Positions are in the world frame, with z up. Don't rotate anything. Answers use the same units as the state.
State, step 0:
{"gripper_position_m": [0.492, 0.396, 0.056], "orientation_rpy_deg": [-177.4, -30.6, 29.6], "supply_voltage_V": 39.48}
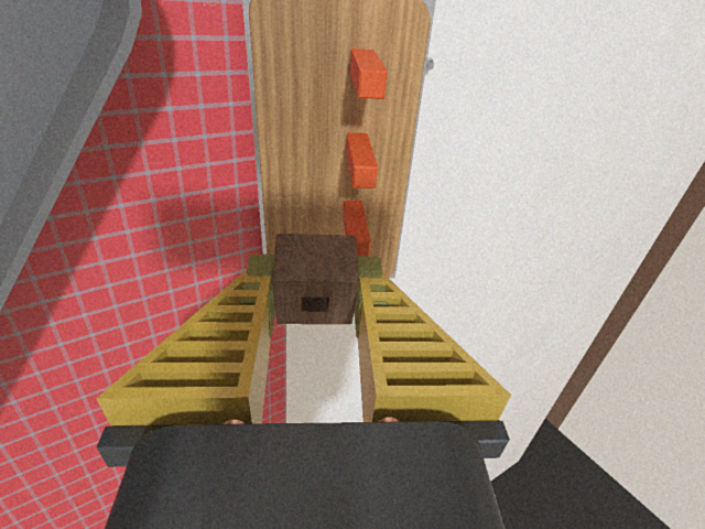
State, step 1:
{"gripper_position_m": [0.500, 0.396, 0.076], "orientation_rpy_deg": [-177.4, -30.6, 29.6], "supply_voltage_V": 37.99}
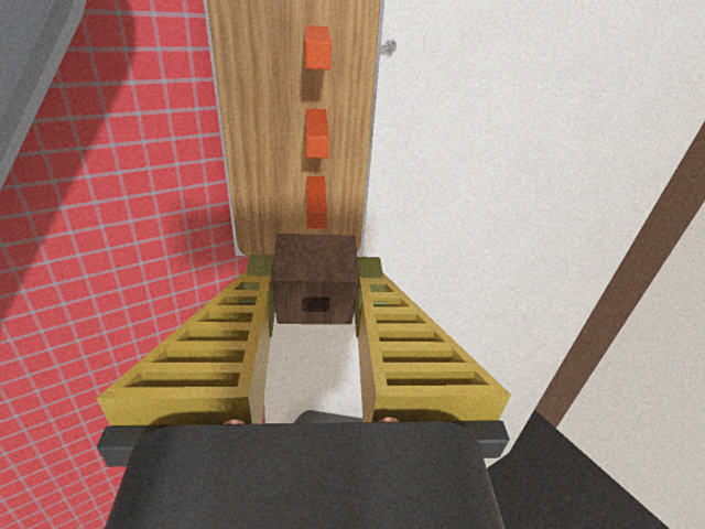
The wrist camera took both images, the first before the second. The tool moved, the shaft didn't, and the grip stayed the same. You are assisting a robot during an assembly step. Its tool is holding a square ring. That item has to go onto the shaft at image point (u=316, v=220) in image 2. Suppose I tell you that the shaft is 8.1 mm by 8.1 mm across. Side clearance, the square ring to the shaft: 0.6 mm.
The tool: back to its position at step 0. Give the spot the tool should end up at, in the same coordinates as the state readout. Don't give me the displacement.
[0.492, 0.396, 0.056]
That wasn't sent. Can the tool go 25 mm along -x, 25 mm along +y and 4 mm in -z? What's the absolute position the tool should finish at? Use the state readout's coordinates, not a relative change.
[0.475, 0.421, 0.072]
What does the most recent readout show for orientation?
[-177.4, -30.6, 29.6]
